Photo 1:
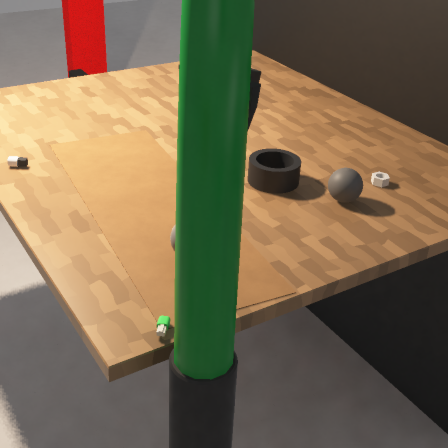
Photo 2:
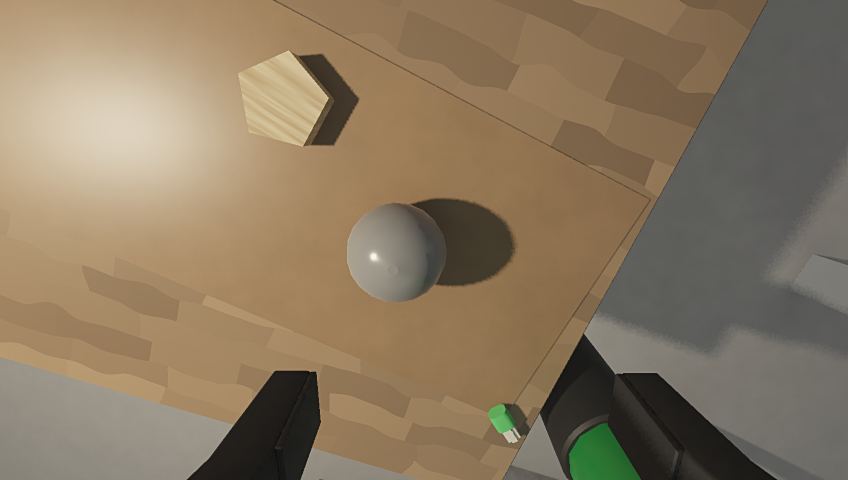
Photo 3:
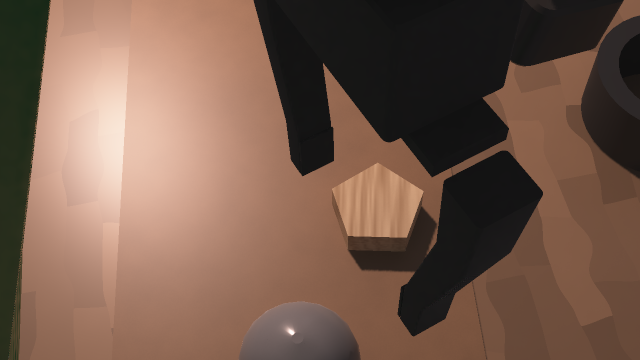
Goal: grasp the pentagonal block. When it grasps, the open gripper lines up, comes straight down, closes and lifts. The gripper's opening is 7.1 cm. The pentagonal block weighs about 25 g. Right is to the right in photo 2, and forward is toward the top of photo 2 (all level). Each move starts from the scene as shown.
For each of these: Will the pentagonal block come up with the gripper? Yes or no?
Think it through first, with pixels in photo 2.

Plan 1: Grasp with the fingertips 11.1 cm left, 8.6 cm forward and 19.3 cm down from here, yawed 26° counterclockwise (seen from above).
Open fingertips: (231, 117) and (320, 67)
Their height above the table: 0.9 cm
Way in: clear.
The fingers overlap it by 0.8 cm from their tips.
Width at the pads: 5.1 cm
Once gripped, the pads press on it about 20° from head-on.
Weight: about 25 g
Center of mass: (286, 101), 0.8 cm horizontally from the middle of where it's gripped
The pads can hold that.
Answer: Yes

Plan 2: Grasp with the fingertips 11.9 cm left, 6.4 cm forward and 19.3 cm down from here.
Open fingertips: (215, 126) and (318, 127)
Their height above the table: 0.9 cm
Way in: a finger hits the pentagonal block at (315, 123).
Answer: No
